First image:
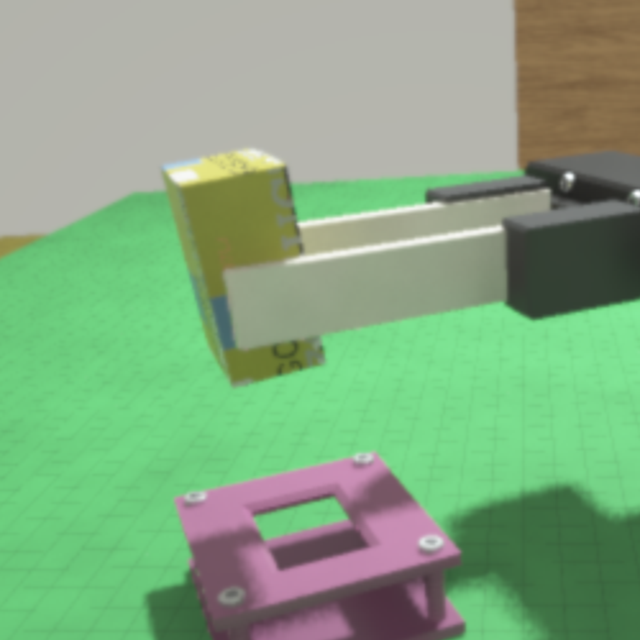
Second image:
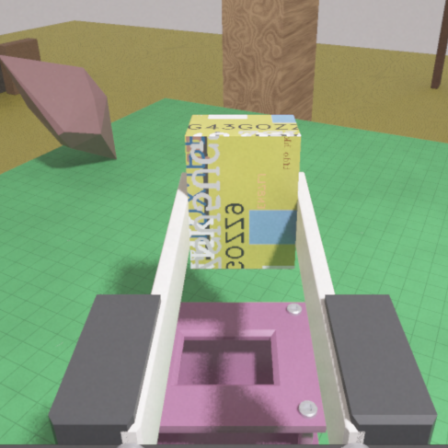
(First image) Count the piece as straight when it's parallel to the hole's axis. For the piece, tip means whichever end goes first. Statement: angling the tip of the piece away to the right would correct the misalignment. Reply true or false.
false

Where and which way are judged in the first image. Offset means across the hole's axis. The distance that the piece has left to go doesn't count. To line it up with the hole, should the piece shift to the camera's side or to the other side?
the camera's side

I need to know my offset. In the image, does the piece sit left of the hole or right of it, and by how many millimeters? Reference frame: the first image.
Left of it, 4 mm
